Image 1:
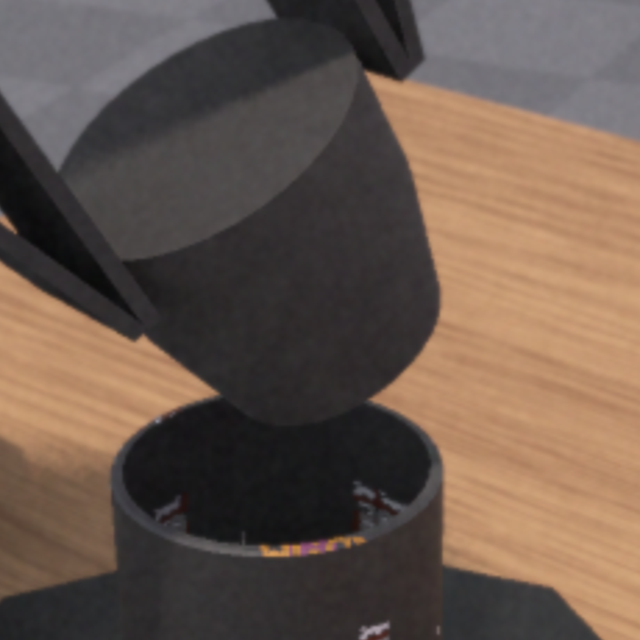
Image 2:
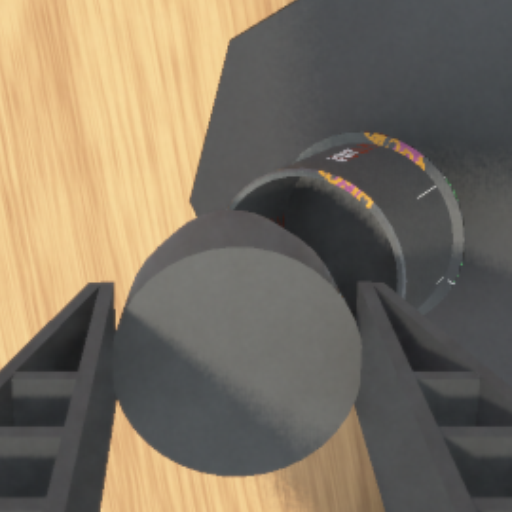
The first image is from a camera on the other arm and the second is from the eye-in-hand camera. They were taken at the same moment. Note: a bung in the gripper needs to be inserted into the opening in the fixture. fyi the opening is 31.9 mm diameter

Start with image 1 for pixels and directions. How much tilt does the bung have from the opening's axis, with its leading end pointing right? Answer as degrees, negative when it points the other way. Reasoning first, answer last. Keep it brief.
Leading end at [333, 335]
20 mm back along its center line: [241, 197]
If it were straight, that would be at [329, 153]
The difference has a component of 88.8 px left
At about 10.24 px/mm, that's 88.8 / 10.24 = 8.7 mm
Its tail end leans asin(8.7 / 20) = 26° that way, so its leading end points right
Answer: 26
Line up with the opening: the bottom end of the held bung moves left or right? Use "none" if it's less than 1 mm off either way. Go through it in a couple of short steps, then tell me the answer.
Leading end at [333, 335], opening at [276, 464]
Gap along the axis ≈ 12.4 mm
Pushed straight in, it lands at [335, 441]
Its miss has a component of 59.4 px right
Scale that way ≈ 9.62 px/mm
Offset = 59.4 / 9.62 = 6.2 mm
Answer: left
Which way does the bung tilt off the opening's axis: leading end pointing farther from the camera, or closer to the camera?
farther
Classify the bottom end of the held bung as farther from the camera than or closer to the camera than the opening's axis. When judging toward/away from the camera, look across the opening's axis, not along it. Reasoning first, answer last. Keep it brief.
Image 1: leading end at [333, 335], opening at [276, 464]
Image 2: leading end at [230, 282], opening at [304, 270]
Let g be the gap along the axis, d the offset away from image 1's camera, and s the offset to the right in image 1
s ≈ 6.2 mm
In image 1 it looks 12.9 mm out along the axis: 0.87 g + 0.5 d - 0.01 s = 12.9
In image 2 it looks 10.9 mm out along the axis: 0.46 g + 0.86 d + 0.22 s = 10.9
Solving: g = 12.3 mm, d = 4.5 mm
Answer: farther
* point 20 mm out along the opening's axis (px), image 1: [270, 288]
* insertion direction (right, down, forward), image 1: [0.03, 0.89, 0.46]
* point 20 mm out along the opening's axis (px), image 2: [252, 304]
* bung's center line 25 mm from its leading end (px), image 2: [235, 354]
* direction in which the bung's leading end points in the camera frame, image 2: [0.00, -0.26, 0.97]
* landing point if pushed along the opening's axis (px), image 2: [263, 263]
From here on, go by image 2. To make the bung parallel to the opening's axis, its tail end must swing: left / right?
left
